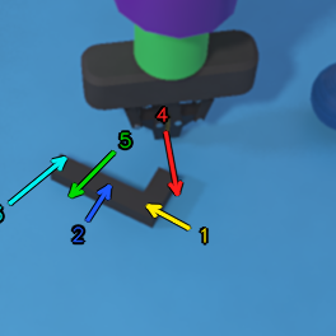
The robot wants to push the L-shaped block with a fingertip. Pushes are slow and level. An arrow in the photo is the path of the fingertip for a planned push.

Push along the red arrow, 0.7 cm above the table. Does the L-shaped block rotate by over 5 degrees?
Yes
